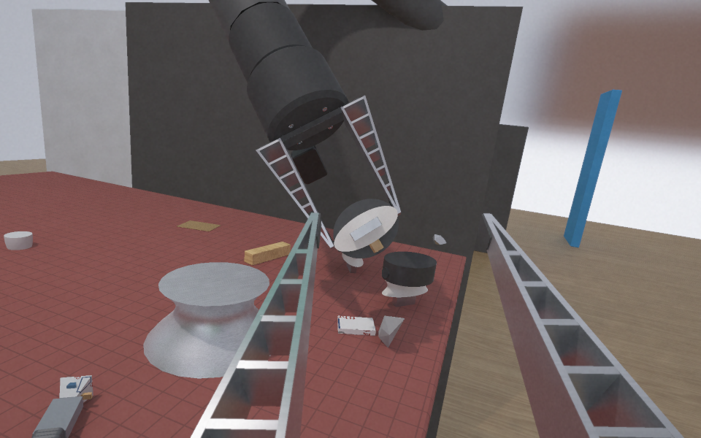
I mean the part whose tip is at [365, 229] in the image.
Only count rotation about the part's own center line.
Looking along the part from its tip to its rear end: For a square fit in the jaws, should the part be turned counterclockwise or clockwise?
Clockwise
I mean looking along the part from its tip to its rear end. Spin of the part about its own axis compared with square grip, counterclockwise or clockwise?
Counterclockwise
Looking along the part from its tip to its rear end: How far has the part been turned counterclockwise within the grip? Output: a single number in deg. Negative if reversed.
+5
